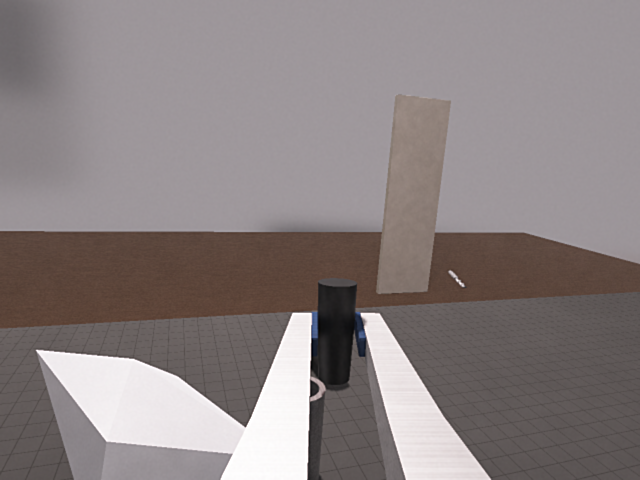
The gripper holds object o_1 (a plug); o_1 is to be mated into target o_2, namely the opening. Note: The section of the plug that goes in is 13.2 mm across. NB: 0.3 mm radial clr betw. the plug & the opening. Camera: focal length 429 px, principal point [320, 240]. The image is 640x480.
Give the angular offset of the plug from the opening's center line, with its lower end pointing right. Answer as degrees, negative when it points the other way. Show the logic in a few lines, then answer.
Lower end at [333, 377]
30 mm back along its center line: [337, 297]
If it were straight, that would be at [339, 300]
The difference has a component of 2.9 px left
At about 2.82 px/mm, that's 2.9 / 2.82 = 1.0 mm
Its tail end leans asin(1.0 / 30) = 2° that way, so its lower end points right
Answer: 2

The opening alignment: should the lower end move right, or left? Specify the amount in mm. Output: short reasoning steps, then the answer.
Lower end at [333, 377], opening at [300, 387]
Gap along the axis ≈ 5.6 mm
Pushed straight in, it lands at [332, 391]
Its miss has a component of 31.9 px right
Scale that way ≈ 2.7 px/mm
Offset = 31.9 / 2.7 = 11.8 mm
Answer: left, 11.8 mm

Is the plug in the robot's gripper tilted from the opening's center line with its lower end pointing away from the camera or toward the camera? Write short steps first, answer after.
If it were straight, the plug would be seen about 60° from end-on
It's seen about 66° from end-on
Its tail end leans 66 - 60 = 6° away from the camera, so its lower end points toward the camera
Answer: toward
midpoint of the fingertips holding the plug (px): [335, 319]
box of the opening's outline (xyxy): [282, 378, 319, 398]
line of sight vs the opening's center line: 59°
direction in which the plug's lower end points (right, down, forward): [-0.04, 0.99, 0.12]
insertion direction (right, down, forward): [-0.07, 0.98, 0.21]
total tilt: 6°
